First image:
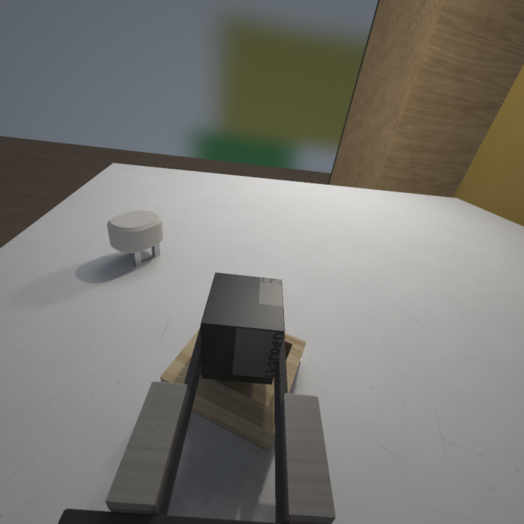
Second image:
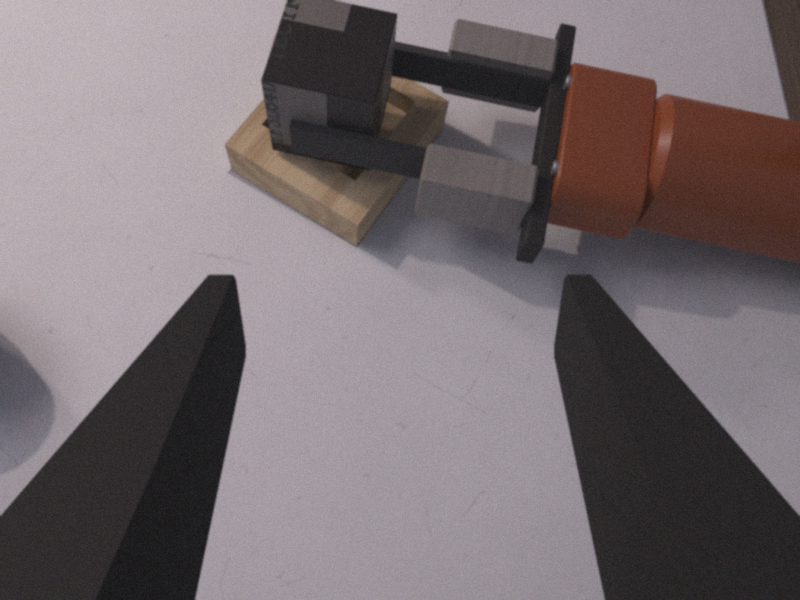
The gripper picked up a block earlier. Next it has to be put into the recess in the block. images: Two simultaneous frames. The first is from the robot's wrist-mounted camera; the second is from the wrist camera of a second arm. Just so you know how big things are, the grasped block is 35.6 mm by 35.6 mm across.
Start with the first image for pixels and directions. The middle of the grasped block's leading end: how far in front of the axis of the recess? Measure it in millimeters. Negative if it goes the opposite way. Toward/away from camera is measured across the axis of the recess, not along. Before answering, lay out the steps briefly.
The first image: leading end at [240, 352], recess at [247, 357]
The second image: leading end at [332, 119], recess at [339, 112]
Let g be the gap along the axis, d the offset away from the first image's camera, and s the offset to the right in the first image
s ≈ -4.5 mm
In the first image it looks 2.0 mm out along the axis: 0.58 g + 0.82 d + 0.02 s = 2.0
In the second image it looks -2.6 mm across the axis (right is positive): -0.97 d + 0.26 s = -2.6
Solving: g = 1.5 mm, d = 1.5 mm
Answer: -1.5

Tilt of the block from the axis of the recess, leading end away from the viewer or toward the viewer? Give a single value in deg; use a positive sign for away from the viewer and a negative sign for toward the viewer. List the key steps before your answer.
Leading end at [240, 352]
30 mm back along its center line: [244, 314]
If it were straight, that would be at [244, 314]
The difference has a component of 0.0 px away from the viewer
At about 1.49 px/mm, that's 0.0 / 1.49 = 0.0 mm
Its rear end leans asin(0.0 / 30) = 0° that way
Answer: 0

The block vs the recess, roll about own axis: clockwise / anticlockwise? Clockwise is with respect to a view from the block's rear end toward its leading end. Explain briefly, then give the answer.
Across its leading end, its midline runs from [209, 349] to [270, 355]
Matched to the recess, that would run from [213, 340] to [268, 364]
So it's rolled about 21° anticlockwise
Answer: Anticlockwise

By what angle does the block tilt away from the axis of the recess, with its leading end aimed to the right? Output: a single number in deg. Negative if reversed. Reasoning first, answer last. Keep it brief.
Leading end at [240, 352]
30 mm back along its center line: [244, 314]
If it were straight, that would be at [244, 314]
The difference has a component of 0.1 px to the left
At about 2.01 px/mm, that's 0.1 / 2.01 = 0.0 mm
Its rear end leans asin(0.0 / 30) = 0° that way
Answer: 0
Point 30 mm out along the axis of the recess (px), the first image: [252, 320]
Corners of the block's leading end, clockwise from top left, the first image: [214, 325], [270, 330], [270, 384], [202, 378]
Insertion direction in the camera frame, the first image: [-0.12, 0.81, 0.57]
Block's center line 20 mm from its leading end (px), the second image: [332, 86]
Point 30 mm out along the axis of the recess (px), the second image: [339, 60]
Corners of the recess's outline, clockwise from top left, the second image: [325, 48], [416, 101], [355, 181], [261, 124]
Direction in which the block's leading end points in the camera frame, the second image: [-0.07, 0.35, 0.94]
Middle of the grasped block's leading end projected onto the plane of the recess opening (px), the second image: [332, 121]
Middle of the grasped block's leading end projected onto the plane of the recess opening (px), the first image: [240, 353]
